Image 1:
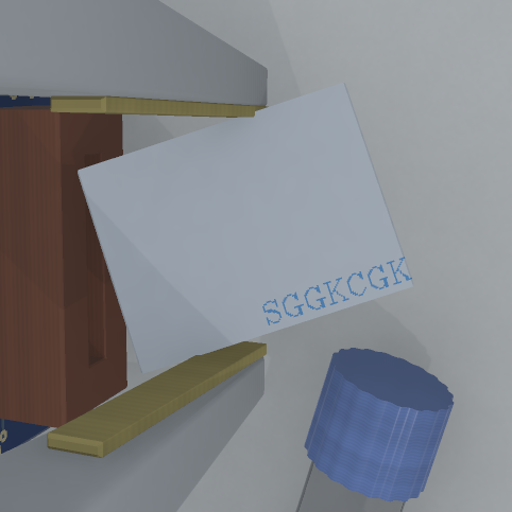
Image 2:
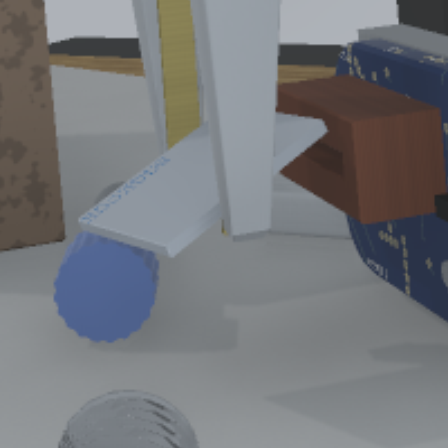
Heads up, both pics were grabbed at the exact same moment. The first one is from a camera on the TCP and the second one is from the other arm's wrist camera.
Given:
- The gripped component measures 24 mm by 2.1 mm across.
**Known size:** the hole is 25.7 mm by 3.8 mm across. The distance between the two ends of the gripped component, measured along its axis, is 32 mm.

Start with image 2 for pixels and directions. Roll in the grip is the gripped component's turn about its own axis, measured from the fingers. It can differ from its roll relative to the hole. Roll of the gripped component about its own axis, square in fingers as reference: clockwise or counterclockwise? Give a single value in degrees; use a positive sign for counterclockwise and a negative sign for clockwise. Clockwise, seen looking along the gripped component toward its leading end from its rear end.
-3.8

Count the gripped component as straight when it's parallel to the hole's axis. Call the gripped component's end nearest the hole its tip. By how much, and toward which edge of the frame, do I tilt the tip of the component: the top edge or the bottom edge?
25.8° toward the bottom edge

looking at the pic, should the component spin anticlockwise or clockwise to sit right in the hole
anticlockwise

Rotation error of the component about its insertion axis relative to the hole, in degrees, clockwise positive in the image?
+3.2

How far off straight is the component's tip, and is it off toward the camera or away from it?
13.8°, away from the camera

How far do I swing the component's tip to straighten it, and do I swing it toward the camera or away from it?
13.8°, toward the camera

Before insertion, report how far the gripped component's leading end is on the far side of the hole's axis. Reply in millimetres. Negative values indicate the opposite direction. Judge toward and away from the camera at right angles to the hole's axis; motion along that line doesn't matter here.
-1

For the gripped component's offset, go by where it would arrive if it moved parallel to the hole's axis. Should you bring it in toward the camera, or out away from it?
Out away from it
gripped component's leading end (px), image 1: (110, 270)
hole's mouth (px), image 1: (95, 259)
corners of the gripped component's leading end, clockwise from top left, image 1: (76, 170), (79, 170), (143, 370), (141, 374)
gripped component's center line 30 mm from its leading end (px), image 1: (361, 188)
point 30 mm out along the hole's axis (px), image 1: (333, 277)
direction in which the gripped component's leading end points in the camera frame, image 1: [-0.95, 0.31, 0.03]
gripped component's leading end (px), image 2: (276, 117)
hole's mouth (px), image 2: (313, 150)
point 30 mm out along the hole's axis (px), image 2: (126, 179)
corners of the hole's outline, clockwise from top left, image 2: (285, 124), (341, 153), (343, 178), (287, 147)
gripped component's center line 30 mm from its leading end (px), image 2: (132, 230)
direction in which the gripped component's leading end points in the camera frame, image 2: [0.71, -0.46, 0.53]
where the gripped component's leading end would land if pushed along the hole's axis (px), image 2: (310, 112)
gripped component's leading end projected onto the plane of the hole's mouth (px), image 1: (68, 267)

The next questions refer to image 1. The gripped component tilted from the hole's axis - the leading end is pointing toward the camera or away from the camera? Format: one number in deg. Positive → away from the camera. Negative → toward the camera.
-18.9

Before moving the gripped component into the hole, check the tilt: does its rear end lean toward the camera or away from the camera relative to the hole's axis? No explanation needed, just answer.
away
